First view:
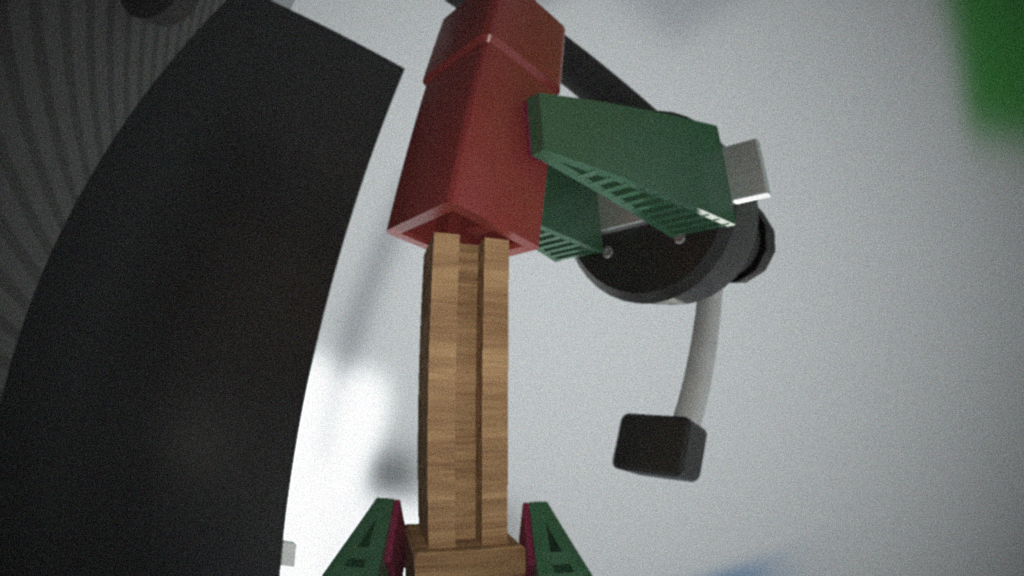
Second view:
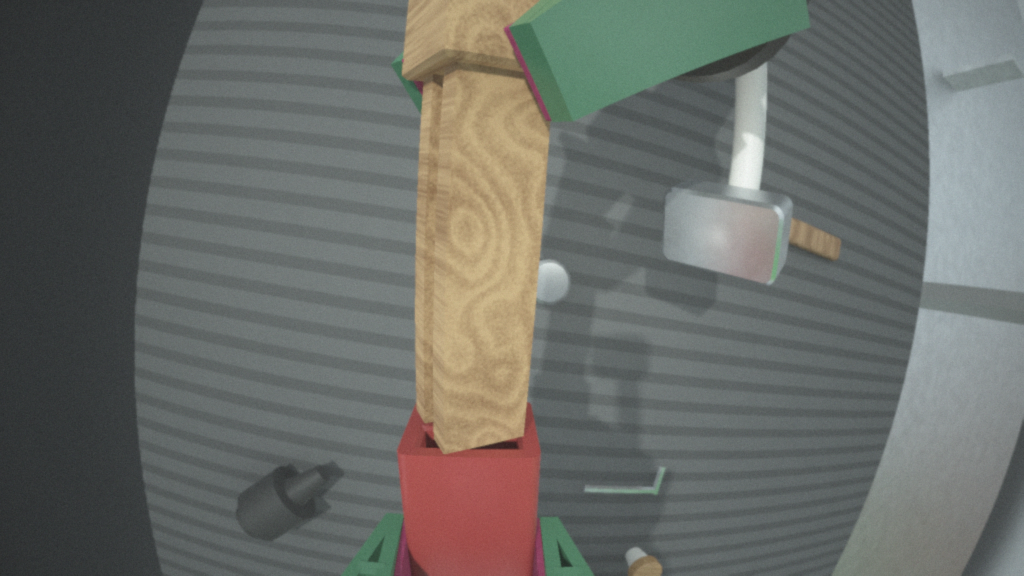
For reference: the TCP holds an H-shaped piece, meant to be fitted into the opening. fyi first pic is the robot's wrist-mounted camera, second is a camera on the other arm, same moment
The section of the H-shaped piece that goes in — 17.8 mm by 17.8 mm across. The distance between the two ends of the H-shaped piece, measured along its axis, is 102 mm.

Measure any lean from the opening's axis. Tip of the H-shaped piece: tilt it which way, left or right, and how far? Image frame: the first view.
7° to the right

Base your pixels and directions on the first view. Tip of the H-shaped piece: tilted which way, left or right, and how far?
7° to the left
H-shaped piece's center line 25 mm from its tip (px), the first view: (461, 348)

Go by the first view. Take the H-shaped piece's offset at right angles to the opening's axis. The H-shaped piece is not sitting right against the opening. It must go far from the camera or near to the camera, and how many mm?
Near to the camera, by 1.6 mm.

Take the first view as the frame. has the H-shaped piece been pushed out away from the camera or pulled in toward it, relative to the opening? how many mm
pushed out away from the camera, 1.6 mm
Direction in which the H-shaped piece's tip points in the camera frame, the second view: [-0.07, 0.95, 0.29]
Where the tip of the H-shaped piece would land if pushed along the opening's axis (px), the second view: (468, 428)
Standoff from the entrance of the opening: 1.5 mm
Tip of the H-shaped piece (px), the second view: (467, 422)

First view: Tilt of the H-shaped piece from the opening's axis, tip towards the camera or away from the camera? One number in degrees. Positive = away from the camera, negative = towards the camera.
-2

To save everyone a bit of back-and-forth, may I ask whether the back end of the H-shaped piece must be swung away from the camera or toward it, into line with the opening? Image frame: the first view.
Toward
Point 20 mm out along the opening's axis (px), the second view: (470, 339)
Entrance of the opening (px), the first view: (460, 239)
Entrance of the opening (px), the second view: (471, 425)
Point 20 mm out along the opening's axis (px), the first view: (447, 317)
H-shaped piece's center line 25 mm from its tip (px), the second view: (471, 315)

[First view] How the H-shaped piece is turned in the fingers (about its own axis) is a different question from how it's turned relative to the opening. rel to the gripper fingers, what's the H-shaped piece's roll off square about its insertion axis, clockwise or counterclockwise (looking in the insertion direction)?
clockwise

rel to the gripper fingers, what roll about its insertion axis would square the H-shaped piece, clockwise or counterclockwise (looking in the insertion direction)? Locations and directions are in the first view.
counterclockwise

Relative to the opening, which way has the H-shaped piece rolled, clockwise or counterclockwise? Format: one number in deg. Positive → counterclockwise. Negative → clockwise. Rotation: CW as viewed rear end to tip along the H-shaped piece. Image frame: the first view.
+26

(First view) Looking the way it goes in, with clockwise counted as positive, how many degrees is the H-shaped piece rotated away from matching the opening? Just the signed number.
-26
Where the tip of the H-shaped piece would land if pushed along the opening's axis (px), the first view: (464, 242)
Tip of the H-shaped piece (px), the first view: (463, 247)

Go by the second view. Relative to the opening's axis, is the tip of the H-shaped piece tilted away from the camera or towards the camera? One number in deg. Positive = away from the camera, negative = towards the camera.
+7

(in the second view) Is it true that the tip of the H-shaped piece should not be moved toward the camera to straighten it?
No
